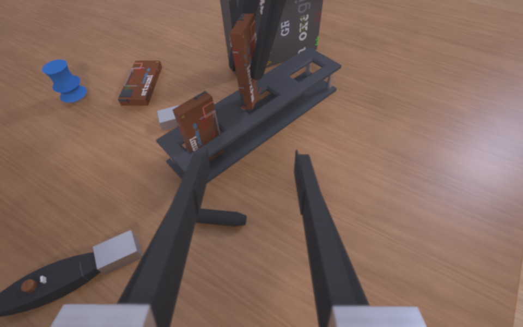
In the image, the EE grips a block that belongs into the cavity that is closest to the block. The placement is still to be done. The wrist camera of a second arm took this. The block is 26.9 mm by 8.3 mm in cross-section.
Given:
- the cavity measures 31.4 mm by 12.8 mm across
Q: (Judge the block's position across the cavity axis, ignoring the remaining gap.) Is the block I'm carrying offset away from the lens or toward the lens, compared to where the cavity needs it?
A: It's offset toward the lens.

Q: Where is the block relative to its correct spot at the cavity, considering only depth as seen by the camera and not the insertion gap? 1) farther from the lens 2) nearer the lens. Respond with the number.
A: 2

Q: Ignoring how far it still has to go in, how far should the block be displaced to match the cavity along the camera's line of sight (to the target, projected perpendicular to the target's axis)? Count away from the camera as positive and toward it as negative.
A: +6.0 mm

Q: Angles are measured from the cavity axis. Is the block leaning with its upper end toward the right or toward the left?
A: Its upper end is leaning toward the left.

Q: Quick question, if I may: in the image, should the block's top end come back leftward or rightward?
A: It should come back 3° rightward.

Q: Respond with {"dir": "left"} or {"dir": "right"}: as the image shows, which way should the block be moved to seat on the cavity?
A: {"dir": "right"}

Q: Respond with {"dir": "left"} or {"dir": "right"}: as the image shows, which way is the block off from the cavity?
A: {"dir": "left"}

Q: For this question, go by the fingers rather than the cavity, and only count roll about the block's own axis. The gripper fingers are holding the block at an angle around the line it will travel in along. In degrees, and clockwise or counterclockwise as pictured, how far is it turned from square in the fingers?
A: 25 degrees, counterclockwise

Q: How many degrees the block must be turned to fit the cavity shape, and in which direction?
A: 33° clockwise

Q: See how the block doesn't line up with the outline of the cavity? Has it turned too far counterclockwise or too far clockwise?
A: counterclockwise

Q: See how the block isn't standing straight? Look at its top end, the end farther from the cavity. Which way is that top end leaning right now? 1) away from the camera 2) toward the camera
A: 1

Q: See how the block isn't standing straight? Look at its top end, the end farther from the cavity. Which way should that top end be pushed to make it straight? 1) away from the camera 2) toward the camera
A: 2

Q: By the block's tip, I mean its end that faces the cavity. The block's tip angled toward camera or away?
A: toward
